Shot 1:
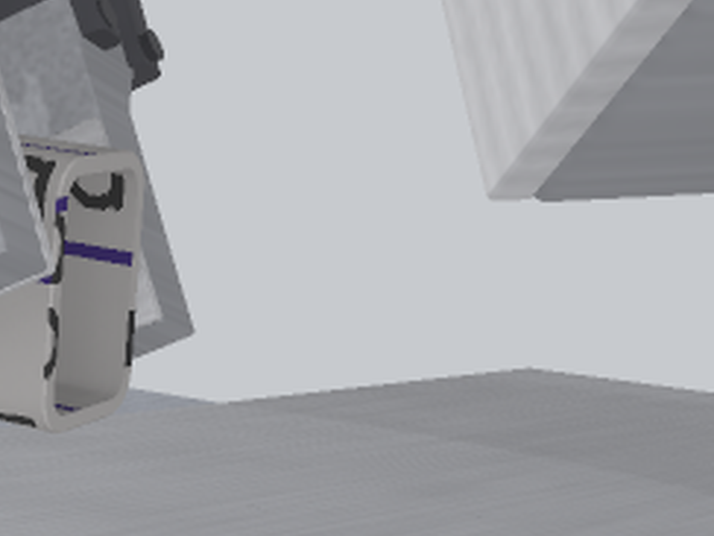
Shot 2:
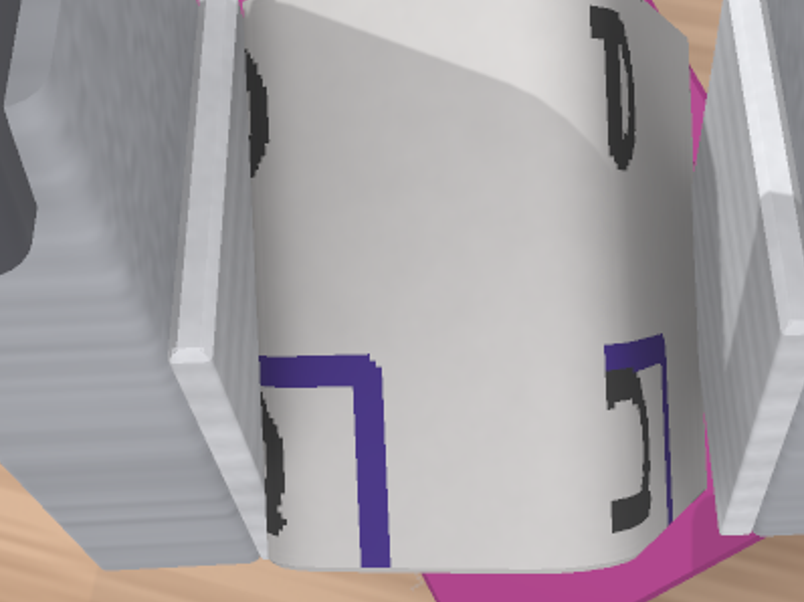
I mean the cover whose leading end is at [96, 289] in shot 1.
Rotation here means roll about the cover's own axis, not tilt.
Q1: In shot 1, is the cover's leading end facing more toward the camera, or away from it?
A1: toward
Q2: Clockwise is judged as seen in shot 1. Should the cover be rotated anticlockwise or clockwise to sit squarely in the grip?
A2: clockwise
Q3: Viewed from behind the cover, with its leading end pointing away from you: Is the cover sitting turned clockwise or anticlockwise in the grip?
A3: clockwise
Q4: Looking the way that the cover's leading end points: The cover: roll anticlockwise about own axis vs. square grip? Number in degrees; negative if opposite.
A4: -17.4
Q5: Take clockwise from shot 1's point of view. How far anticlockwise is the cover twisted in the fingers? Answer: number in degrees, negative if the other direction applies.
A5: 17.4
